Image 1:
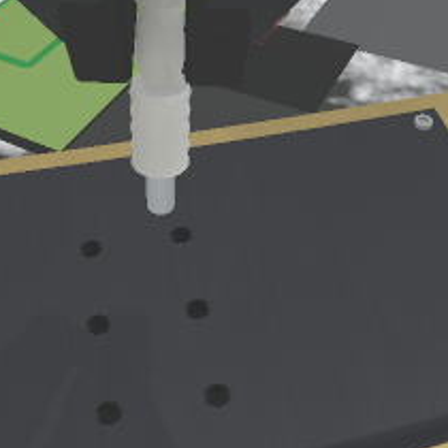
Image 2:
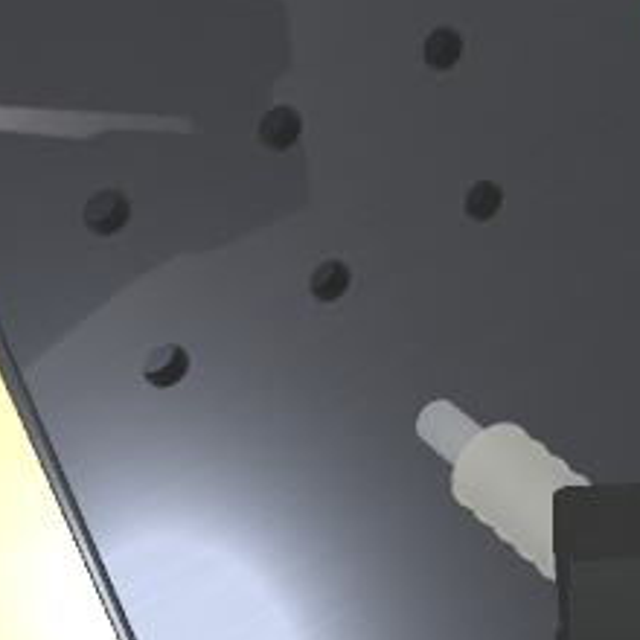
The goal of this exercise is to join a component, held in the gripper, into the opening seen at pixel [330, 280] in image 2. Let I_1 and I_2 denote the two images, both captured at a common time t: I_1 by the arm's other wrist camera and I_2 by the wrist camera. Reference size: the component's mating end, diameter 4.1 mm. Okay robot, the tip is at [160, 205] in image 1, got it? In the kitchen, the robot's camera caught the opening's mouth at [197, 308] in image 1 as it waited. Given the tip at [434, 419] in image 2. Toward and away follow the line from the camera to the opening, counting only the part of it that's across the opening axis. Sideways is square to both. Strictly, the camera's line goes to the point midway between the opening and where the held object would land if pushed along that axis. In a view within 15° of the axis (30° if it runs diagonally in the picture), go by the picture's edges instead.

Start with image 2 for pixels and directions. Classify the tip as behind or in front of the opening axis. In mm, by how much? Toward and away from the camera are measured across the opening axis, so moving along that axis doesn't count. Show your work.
Image 2: tip at [434, 419], opening at [330, 280]
Image 1: tip at [160, 205], opening at [197, 308]
Let g be the gap along the axis, d the offset away from image 2's camera, and s the offset downward in image 2
s ≈ 3.6 mm
In image 2 it looks 14.9 mm out along the axis: 0.58 g + 0.81 d - 0.01 s = 14.9
In image 1 it looks -3.5 mm across the axis (right is positive): 0.86 d + 0.51 s = -3.5
Solving: g = 34.4 mm, d = -6.2 mm
=> In front, 6.2 mm
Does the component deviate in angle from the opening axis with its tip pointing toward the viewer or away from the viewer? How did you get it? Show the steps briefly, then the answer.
If it were straight, the component would be seen about 40° from end-on
It's seen about 47° from end-on
Its back end leans 47 - 40 = 7° away from the viewer, so its tip points toward the viewer
=> Toward
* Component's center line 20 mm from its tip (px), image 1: [160, 90]
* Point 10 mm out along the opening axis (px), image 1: [192, 274]
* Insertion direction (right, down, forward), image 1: [0.00, 0.82, 0.57]
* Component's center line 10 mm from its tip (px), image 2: [502, 475]
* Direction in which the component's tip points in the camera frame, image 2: [-0.58, -0.40, 0.71]
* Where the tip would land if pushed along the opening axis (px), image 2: [269, 275]
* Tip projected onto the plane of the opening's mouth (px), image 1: [181, 337]
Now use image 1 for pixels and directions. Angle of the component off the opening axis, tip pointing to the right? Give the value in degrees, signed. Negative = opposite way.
-6
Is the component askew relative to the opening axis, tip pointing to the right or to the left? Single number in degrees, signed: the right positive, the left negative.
-6
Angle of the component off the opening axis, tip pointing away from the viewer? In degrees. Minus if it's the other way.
-4
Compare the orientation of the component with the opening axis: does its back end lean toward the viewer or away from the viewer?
Away
